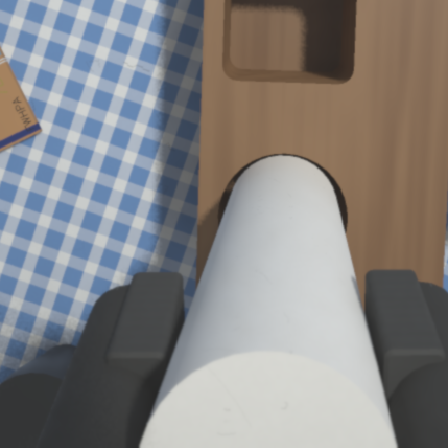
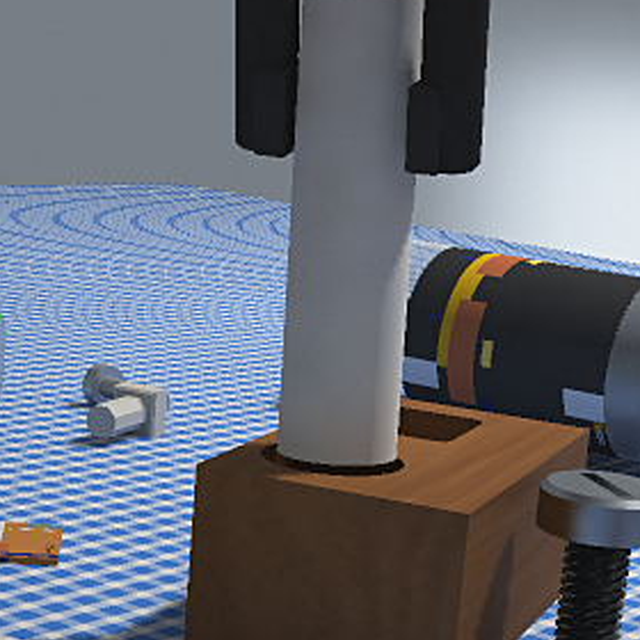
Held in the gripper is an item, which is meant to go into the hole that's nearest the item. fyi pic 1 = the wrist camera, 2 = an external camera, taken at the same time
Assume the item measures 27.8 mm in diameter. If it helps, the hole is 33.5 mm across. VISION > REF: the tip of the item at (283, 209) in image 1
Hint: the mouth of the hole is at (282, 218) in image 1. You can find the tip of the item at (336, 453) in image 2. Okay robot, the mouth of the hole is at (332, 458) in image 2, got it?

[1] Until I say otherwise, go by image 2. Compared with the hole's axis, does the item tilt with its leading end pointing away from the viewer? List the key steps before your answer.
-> If it were straight, the item would be seen about 77° from end-on
It's seen about 79° from end-on
Its back end leans 79 - 77 = 2° away from the viewer, so its leading end points toward the viewer
=> No
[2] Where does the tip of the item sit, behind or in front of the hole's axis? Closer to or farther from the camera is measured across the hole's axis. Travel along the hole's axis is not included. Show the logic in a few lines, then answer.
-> Image 2: leading end at (336, 453), hole at (332, 458)
Image 1: leading end at (283, 209), hole at (282, 218)
Let g be the gap along the axis, d the offset away from image 2's camera, and s the offset to the right in image 2
s ≈ 0.8 mm
In image 2 it looks 1.2 mm out along the axis: 0.97 g + 0.23 d = 1.2
In image 1 it looks -2.1 mm out along the axis: 0.3 g - 0.92 d - 0.24 s = -2.1
Solving: g = 0.7 mm, d = 2.3 mm
=> Behind
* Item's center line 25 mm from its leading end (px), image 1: (281, 240)
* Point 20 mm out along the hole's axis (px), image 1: (284, 245)
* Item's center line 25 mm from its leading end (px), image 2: (343, 346)
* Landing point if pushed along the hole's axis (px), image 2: (336, 456)
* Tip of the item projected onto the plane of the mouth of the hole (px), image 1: (283, 208)
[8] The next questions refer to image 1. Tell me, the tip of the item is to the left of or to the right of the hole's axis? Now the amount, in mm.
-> 0.2 mm right
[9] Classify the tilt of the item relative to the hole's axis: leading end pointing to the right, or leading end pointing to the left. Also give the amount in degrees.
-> 2 degrees right
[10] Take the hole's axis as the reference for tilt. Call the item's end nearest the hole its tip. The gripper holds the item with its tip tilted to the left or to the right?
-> The tip is tilted to the right.
